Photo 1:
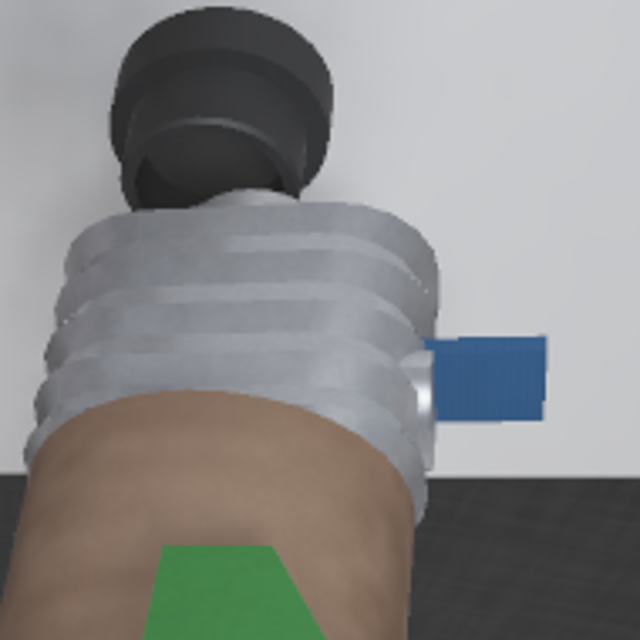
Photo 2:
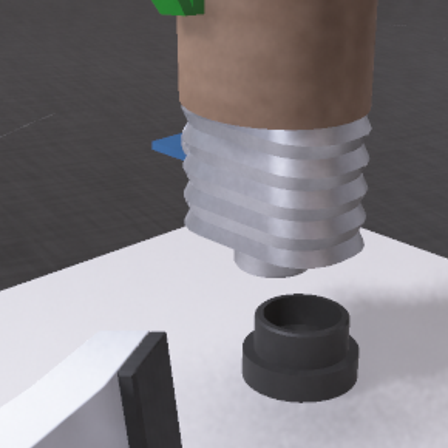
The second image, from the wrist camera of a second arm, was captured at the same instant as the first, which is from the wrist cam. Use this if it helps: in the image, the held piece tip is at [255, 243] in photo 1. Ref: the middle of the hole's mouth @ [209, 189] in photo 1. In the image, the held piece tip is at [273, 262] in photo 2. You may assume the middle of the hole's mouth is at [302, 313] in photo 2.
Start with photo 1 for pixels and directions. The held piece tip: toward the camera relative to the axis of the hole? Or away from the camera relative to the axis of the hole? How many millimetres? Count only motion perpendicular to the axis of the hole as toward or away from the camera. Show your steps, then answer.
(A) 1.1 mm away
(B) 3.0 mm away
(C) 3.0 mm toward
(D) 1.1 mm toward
Photo 1: tip at [255, 243], hole at [209, 189]
Photo 2: tip at [273, 262], hole at [302, 313]
Let g be the gap along the axis, d the offset away from photo 1's camera, and s the offset to the right in photo 1
s ≈ 4.8 mm
In photo 1 it looks 3.8 mm out along the axis: 0.72 g + 0.7 d - 0.02 s = 3.8
In photo 2 it looks -5.3 mm across the axis (right is positive): 0.8 d - 0.6 s = -5.3
Solving: g = 8.4 mm, d = -3.0 mm
Answer: C
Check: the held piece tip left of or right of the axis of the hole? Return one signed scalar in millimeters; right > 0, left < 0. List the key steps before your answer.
Tip at [255, 243], hole at [209, 189]
Gap along the axis ≈ 8.4 mm
Pushed straight in, it lands at [265, 171]
Its miss has a component of 53.5 px right
Scale that way ≈ 11.16 px/mm
Offset = 53.5 / 11.16 = 4.8 mm
Answer: +4.8
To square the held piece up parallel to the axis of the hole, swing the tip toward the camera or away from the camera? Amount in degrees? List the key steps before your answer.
If it were straight, the held piece would be seen about 48° from end-on
It's seen about 47° from end-on
Its back end leans 48 - 47 = 1° toward the camera, so its tip points away from the camera
Answer: toward, 1°
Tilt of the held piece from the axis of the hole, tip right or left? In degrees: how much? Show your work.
Tip at [255, 243]
20 mm back along its center line: [229, 429]
If it were straight, that would be at [229, 431]
The difference has a component of 0.2 px left
At about 12.5 px/mm, that's 0.2 / 12.5 = 0.0 mm
Its back end leans asin(0.0 / 20) = 0° that way
Answer: 0°
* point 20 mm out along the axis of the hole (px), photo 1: [180, 364]
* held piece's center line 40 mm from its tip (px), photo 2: [277, 21]
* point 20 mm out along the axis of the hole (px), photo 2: [307, 203]
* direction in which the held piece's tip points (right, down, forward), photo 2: [-0.08, 0.86, 0.50]
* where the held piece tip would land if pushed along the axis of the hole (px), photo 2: [272, 306]
